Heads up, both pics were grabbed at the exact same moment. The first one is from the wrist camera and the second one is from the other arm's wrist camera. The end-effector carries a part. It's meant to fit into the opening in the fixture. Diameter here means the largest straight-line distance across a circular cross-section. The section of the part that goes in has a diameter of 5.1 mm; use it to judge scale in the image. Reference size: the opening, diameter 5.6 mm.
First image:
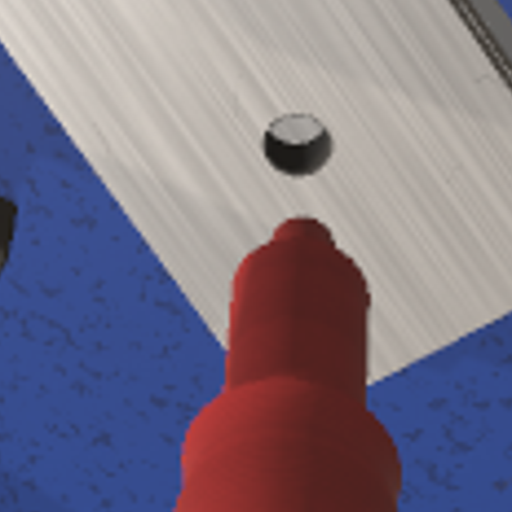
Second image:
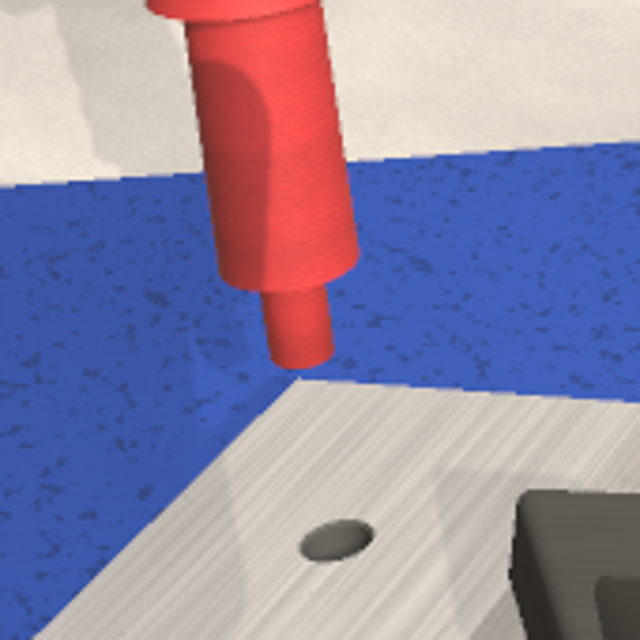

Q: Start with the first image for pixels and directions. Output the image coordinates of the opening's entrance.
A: (297, 145)
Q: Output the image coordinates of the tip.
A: (303, 241)
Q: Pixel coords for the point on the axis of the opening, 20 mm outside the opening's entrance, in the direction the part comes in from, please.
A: (304, 245)
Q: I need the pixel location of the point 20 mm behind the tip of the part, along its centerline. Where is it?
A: (295, 385)
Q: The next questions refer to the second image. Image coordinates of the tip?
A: (302, 354)
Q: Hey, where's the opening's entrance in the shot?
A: (336, 540)
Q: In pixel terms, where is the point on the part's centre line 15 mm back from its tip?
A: (276, 176)
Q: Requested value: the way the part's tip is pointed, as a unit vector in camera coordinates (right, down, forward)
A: [0.17, 0.90, 0.41]
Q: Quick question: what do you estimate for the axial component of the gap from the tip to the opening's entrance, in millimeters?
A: 16.5
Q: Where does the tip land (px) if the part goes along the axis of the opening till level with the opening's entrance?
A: (351, 533)
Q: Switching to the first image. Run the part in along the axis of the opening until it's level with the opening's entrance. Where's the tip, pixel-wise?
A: (298, 159)
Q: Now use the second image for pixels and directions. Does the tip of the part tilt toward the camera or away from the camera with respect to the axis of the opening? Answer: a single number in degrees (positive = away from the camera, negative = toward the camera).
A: 1
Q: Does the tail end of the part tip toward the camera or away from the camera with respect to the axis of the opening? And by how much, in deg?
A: 1° toward
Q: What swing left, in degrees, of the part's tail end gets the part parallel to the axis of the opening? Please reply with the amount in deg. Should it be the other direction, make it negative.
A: 6
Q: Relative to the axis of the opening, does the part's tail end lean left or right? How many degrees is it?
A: 6° right
